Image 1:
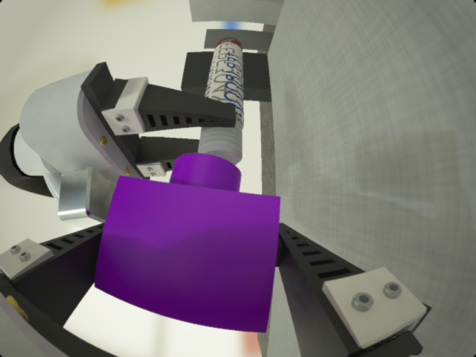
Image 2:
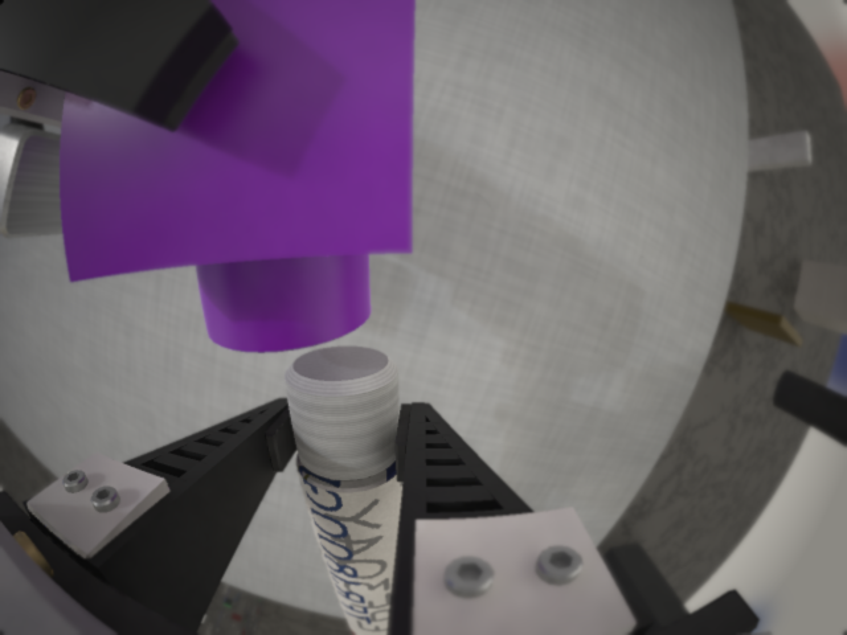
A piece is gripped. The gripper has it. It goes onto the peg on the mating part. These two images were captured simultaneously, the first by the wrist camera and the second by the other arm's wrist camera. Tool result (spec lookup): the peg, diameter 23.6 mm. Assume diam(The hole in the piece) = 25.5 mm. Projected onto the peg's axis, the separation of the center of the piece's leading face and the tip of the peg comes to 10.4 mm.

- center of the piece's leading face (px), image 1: (207, 170)
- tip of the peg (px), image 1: (219, 160)
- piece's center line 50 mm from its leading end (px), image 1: (187, 284)
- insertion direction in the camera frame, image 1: [0.01, -0.92, 0.40]
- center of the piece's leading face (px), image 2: (288, 316)
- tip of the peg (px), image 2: (340, 361)
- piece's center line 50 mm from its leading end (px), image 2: (284, 46)
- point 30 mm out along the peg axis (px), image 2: (334, 208)
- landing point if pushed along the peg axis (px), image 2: (294, 369)
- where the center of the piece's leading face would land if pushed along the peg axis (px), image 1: (209, 151)

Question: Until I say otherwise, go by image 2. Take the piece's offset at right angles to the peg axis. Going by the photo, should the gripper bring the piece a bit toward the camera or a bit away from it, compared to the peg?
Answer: A bit away from the camera, 2 mm.

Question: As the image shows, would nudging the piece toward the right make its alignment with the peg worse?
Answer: No

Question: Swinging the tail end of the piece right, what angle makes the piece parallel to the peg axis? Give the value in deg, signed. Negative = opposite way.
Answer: 2

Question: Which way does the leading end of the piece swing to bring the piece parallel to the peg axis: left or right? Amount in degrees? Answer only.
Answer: left, 2°

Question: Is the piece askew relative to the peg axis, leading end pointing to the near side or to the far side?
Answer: far side
